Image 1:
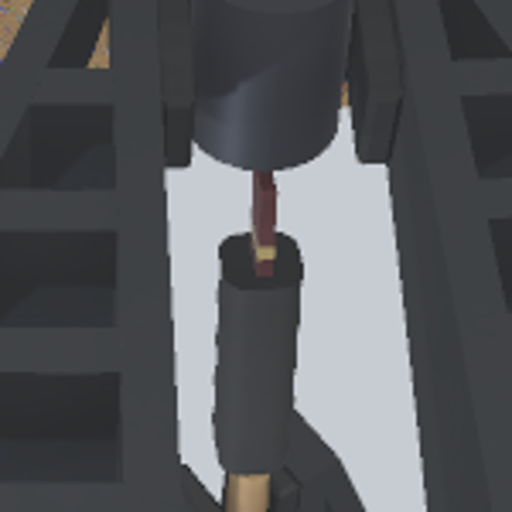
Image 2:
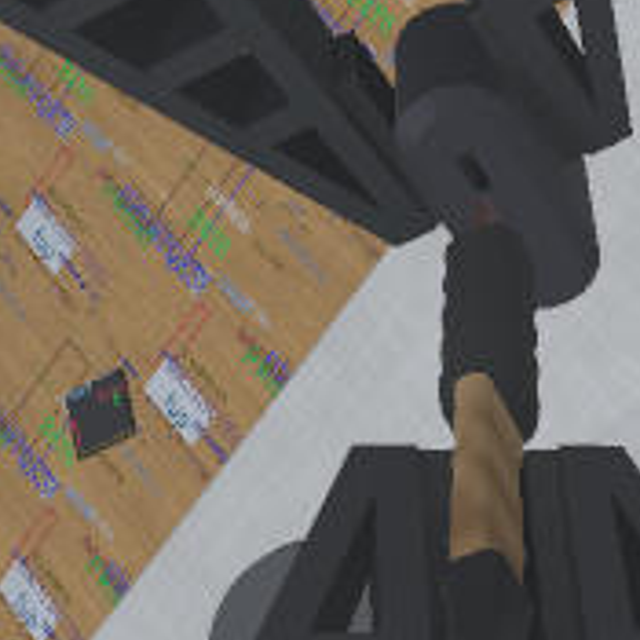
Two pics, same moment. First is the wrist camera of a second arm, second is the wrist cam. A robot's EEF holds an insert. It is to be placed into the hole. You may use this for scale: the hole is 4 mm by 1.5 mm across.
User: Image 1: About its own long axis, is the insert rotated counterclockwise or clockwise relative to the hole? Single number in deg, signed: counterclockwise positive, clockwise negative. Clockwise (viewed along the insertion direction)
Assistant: -4

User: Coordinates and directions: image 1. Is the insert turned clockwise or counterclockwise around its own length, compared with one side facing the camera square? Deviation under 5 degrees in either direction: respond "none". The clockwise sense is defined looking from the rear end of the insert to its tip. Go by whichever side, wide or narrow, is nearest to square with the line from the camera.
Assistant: Clockwise

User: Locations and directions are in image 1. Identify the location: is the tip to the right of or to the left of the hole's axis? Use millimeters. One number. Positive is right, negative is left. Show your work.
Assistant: Tip at [265, 175], hole at [256, 107]
Gap along the axis ≈ 7.1 mm
Pushed straight in, it lands at [272, 107]
Its miss has a component of 15.6 px right
Scale that way ≈ 14.14 px/mm
Offset = 15.6 / 14.14 = 1.1 mm
So: 1.1

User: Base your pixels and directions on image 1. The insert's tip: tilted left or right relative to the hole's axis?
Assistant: Left

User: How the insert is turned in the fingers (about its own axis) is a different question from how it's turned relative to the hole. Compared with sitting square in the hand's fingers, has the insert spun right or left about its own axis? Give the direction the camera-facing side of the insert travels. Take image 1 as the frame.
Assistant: Left

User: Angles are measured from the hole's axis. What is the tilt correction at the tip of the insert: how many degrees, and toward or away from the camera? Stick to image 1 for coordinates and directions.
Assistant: 8° toward the camera
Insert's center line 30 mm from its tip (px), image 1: [250, 449]
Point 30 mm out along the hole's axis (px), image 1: [232, 363]
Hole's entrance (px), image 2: [474, 173]
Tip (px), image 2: [490, 215]
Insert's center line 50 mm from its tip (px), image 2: [487, 602]
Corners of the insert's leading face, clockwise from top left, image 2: [473, 199], [487, 193], [506, 230], [493, 236]
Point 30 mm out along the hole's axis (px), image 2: [491, 403]
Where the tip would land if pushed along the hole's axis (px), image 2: [486, 167]

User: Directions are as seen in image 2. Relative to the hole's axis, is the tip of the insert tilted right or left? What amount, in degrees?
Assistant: Right, 2 degrees

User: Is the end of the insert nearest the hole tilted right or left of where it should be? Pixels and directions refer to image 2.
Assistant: right

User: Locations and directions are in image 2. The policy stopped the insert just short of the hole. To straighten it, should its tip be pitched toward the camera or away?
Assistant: Its tip should be pitched toward the camera.

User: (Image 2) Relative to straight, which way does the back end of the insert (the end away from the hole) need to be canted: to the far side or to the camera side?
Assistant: Far side

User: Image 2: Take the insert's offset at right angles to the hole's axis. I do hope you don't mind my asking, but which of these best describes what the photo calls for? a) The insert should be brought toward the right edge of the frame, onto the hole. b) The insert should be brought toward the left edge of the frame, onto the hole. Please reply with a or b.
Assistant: b
